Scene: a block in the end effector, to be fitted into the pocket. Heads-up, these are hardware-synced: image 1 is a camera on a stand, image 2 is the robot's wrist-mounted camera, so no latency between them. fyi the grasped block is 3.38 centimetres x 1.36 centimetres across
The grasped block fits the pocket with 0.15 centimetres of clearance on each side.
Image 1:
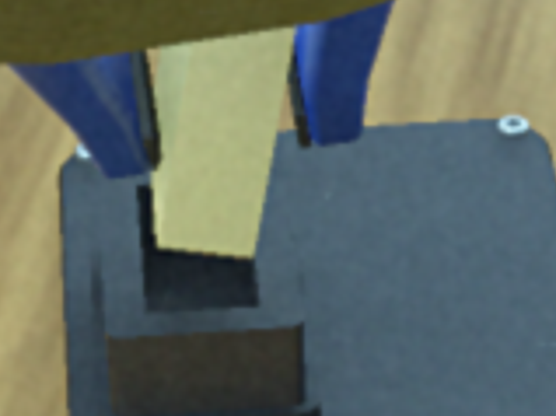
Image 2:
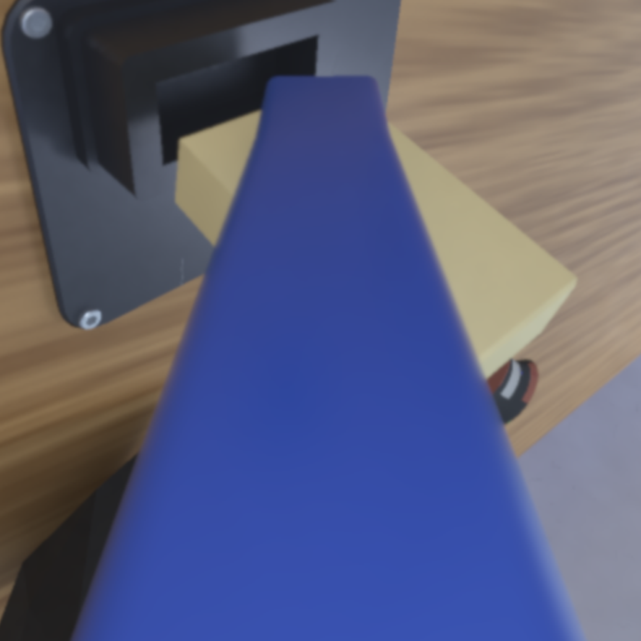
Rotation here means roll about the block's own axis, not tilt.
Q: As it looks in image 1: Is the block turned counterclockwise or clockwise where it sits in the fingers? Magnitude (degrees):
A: 0 degrees
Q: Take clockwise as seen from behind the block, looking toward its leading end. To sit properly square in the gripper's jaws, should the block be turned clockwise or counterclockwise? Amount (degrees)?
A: 0 degrees
